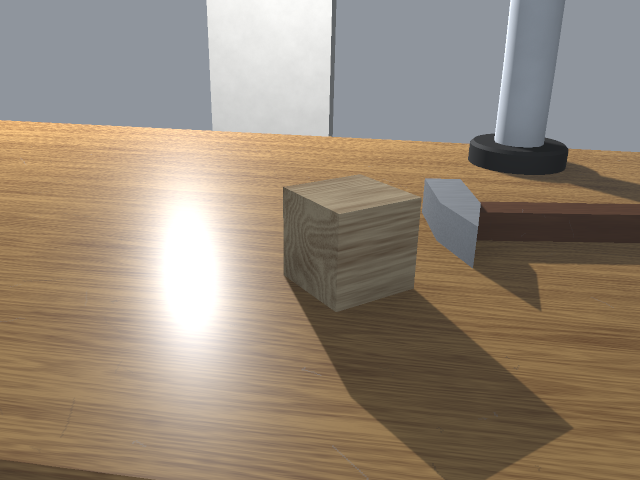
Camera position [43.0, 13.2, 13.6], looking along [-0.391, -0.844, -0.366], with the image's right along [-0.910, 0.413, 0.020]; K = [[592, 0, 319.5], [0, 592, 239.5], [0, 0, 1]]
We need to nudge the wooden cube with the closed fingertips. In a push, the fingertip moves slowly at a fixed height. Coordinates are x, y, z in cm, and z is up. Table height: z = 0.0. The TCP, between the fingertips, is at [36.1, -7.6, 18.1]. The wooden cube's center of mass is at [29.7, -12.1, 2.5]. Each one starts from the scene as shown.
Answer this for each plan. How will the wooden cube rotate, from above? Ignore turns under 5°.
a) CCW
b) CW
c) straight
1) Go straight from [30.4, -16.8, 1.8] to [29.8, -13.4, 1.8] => c
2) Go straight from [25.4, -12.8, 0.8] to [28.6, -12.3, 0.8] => c
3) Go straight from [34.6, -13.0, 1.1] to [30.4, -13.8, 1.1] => b
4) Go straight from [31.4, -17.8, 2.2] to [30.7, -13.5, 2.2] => a
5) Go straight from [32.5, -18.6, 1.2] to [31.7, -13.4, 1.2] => a
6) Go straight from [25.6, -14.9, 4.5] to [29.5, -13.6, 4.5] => a
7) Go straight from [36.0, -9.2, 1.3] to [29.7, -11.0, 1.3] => a
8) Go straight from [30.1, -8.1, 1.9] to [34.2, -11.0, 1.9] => b
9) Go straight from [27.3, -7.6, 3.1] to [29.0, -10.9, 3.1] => c
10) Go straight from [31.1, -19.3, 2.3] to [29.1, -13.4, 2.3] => b
